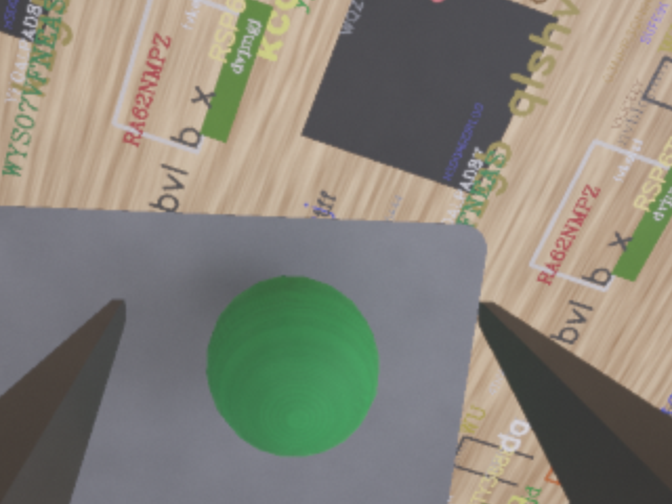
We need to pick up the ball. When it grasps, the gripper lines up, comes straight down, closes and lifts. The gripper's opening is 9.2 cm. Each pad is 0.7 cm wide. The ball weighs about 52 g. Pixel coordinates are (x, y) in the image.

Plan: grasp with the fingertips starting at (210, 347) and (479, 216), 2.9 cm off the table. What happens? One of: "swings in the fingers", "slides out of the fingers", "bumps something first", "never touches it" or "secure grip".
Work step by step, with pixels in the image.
Way in: a finger hits the ball at (212, 371).
Answer: bumps something first
